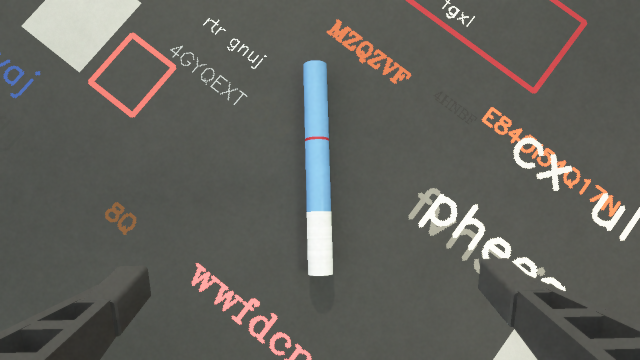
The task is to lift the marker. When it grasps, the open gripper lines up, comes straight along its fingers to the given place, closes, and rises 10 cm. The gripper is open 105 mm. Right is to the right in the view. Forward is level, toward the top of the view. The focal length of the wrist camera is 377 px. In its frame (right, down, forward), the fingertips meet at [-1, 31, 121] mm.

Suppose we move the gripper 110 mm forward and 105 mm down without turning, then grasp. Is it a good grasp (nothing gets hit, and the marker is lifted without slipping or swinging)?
No

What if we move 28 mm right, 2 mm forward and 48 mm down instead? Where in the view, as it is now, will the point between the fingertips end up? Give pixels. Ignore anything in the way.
[377, 257]

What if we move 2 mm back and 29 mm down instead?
[314, 272]

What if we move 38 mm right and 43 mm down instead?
[403, 262]

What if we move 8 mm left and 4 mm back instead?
[291, 290]

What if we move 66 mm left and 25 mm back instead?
[104, 359]

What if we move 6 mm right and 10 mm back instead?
[334, 310]

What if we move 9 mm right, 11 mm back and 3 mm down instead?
[343, 310]
